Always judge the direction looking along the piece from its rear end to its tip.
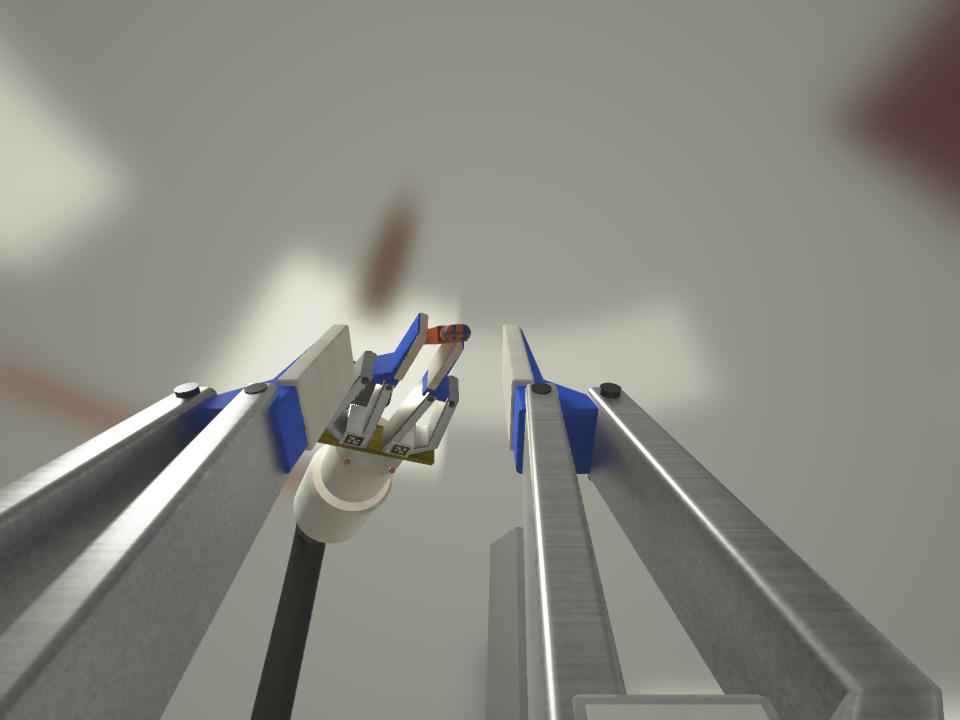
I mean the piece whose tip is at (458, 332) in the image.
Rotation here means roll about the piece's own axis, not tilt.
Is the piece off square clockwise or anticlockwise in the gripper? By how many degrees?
clockwise, 20 deg
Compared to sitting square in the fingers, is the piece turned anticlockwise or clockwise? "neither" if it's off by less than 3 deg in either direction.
clockwise
